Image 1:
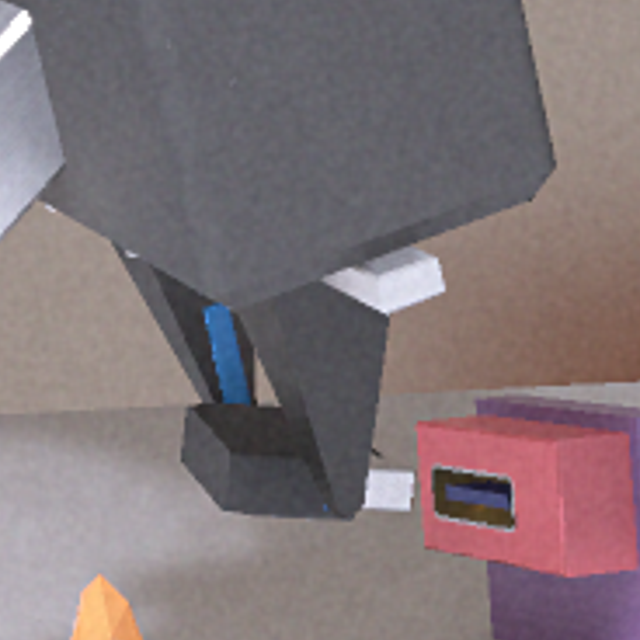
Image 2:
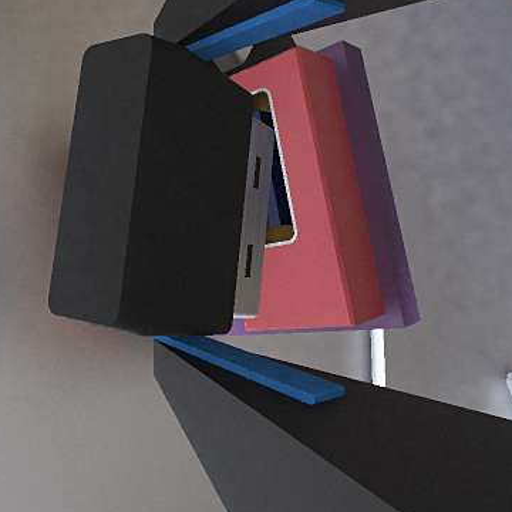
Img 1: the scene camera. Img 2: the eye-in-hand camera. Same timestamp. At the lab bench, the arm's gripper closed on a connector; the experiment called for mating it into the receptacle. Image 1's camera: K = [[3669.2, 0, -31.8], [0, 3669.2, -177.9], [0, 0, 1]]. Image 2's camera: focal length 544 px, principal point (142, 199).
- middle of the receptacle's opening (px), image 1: (472, 497)
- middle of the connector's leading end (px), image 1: (388, 466)
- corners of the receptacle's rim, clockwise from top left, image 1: (432, 467), (511, 479), (515, 529), (435, 514)
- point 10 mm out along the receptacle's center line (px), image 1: (420, 503)
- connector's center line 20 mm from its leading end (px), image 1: (272, 460)
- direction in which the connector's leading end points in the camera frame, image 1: [0.98, 0.08, 0.19]
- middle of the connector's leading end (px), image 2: (243, 220)
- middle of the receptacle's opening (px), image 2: (262, 168)
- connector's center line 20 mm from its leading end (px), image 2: (164, 195)
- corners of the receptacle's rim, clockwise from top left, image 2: (231, 103), (267, 88), (295, 239), (257, 246)
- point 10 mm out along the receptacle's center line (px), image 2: (230, 165)
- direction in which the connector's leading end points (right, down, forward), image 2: [0.62, 0.18, 0.76]
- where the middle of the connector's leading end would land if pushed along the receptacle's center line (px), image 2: (311, 217)
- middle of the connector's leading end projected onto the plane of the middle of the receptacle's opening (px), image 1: (500, 454)
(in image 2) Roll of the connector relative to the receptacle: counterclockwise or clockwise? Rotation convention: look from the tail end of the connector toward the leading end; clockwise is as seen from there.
clockwise
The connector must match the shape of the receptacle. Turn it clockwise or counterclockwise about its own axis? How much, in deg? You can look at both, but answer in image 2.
12° counterclockwise
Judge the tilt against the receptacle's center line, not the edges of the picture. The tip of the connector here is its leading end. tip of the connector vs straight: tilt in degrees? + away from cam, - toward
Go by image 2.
+5°
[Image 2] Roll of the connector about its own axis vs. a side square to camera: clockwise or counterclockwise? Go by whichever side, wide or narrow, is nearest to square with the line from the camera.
counterclockwise
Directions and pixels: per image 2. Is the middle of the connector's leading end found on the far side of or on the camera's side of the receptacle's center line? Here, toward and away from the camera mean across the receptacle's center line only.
camera's side
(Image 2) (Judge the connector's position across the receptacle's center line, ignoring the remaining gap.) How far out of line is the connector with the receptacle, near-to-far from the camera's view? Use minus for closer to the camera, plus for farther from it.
-10 mm
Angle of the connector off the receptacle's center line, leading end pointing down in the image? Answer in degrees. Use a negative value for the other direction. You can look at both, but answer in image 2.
11
